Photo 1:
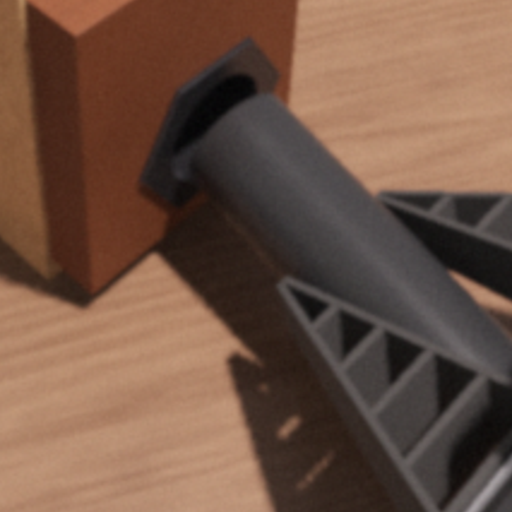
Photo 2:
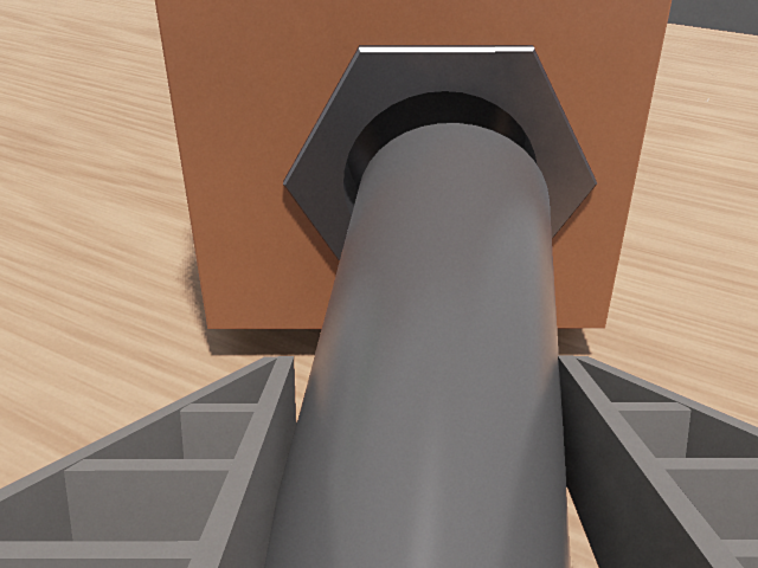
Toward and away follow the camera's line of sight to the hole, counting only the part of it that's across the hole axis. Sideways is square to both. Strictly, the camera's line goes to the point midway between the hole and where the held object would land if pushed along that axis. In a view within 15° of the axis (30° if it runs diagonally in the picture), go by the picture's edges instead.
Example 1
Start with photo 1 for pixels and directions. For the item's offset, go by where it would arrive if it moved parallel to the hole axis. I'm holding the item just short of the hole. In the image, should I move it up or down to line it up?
down

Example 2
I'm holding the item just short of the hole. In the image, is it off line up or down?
up

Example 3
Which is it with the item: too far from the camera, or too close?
Too far from the camera, 1.9 mm.

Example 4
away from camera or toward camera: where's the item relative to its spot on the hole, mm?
away from camera, 1.9 mm

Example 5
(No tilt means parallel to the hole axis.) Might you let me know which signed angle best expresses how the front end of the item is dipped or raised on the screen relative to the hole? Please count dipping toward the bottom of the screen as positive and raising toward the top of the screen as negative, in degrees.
-10°

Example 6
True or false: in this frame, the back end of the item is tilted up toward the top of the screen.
False

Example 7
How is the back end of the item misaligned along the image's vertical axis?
Tilted down
